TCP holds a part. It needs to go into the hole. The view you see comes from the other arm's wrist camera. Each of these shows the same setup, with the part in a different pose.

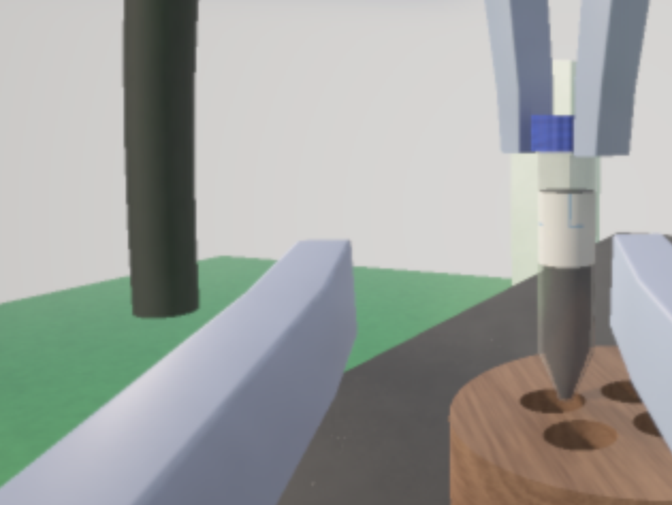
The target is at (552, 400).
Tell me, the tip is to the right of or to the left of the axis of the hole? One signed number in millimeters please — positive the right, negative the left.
4.5
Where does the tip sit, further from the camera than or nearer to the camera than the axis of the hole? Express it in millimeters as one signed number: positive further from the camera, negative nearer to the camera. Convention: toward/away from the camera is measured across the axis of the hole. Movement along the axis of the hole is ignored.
0.9

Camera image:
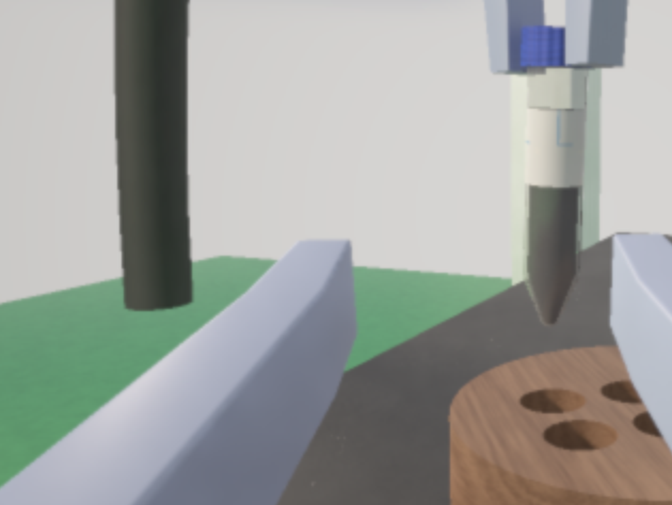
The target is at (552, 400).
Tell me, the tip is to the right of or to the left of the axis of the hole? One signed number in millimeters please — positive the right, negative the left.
-1.1
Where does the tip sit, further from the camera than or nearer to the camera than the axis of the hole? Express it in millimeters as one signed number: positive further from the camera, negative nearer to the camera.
-1.1

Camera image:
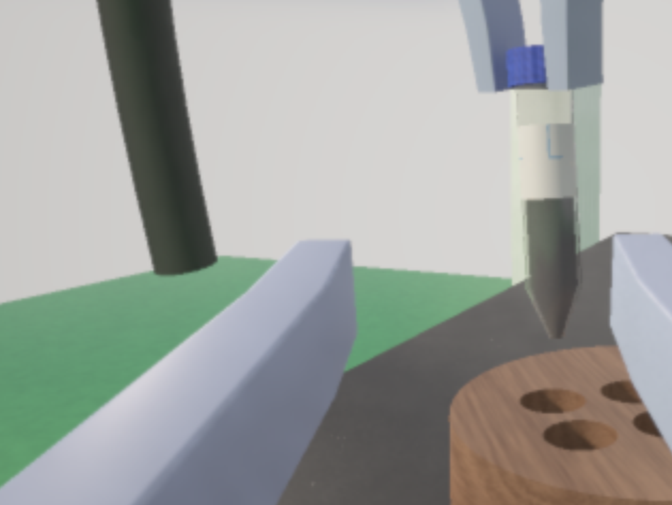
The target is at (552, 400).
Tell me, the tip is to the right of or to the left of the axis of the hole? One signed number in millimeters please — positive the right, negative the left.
1.2
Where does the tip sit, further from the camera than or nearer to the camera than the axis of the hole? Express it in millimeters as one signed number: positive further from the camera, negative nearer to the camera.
1.7

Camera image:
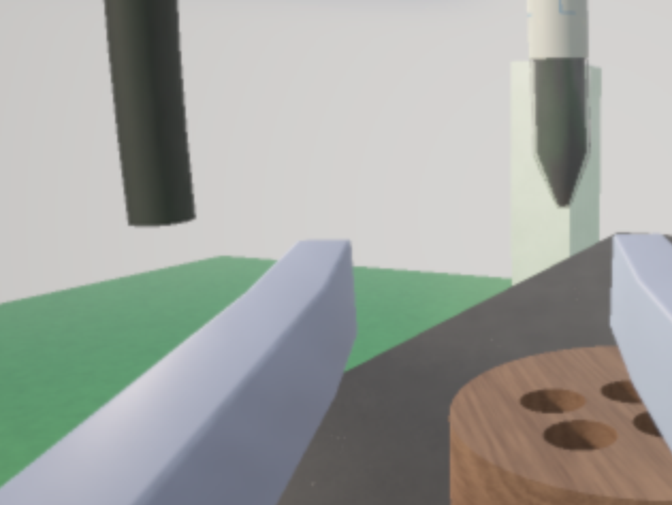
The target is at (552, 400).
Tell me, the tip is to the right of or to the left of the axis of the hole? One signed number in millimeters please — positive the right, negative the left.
3.2
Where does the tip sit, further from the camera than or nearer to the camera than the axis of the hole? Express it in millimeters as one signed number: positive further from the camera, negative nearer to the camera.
-1.5

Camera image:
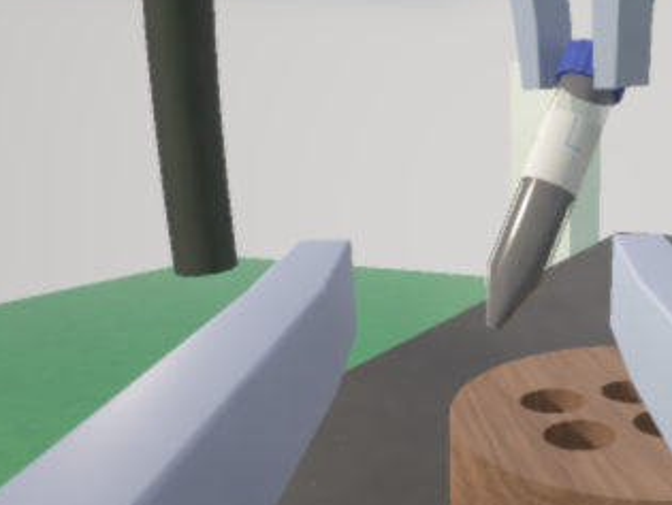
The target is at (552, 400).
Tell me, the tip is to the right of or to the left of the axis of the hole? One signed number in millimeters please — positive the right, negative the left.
-18.7
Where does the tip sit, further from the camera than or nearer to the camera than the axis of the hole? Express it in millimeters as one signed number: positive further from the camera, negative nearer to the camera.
-19.6

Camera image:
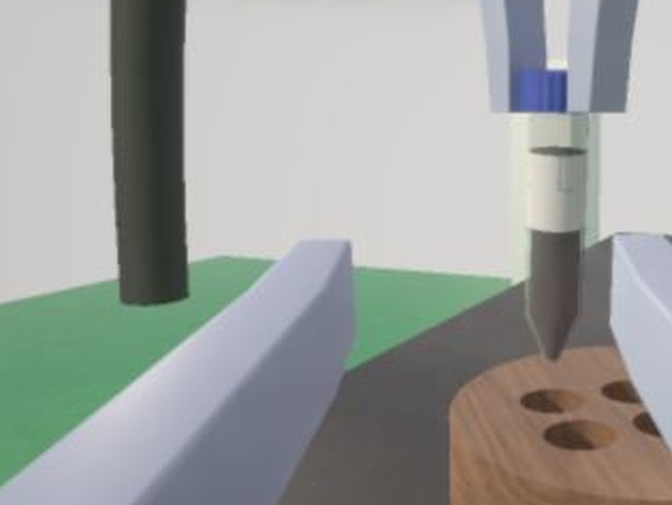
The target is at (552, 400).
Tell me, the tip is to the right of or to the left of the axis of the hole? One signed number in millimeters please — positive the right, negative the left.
-0.1
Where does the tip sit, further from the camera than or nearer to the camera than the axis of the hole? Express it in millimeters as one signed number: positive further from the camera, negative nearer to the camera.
0.1

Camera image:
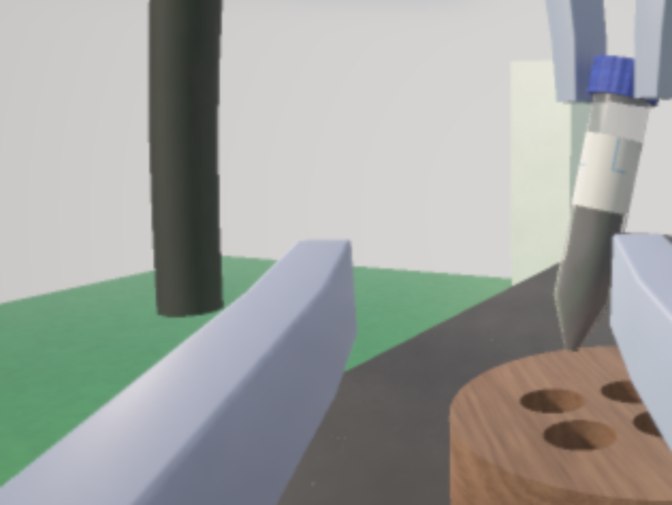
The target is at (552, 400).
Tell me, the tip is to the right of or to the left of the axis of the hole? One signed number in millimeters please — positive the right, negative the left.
6.2
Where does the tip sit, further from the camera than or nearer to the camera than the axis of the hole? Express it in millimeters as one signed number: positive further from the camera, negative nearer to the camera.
-3.5

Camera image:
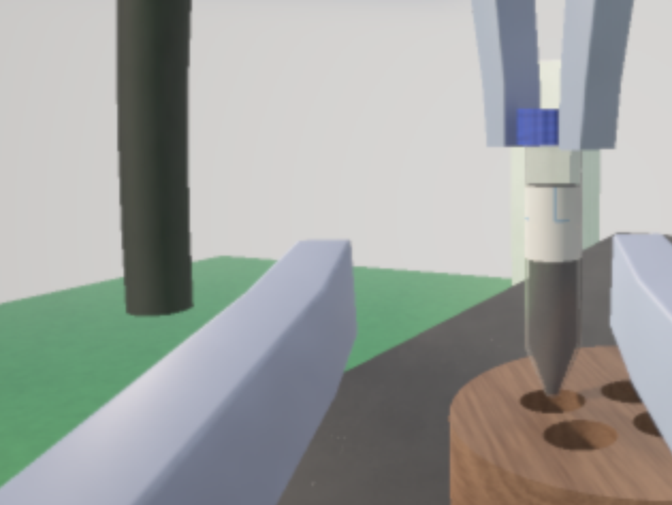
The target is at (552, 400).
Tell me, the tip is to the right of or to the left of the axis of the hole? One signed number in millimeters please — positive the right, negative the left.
0.0
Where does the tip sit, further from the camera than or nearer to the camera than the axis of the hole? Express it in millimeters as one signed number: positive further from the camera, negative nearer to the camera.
0.0
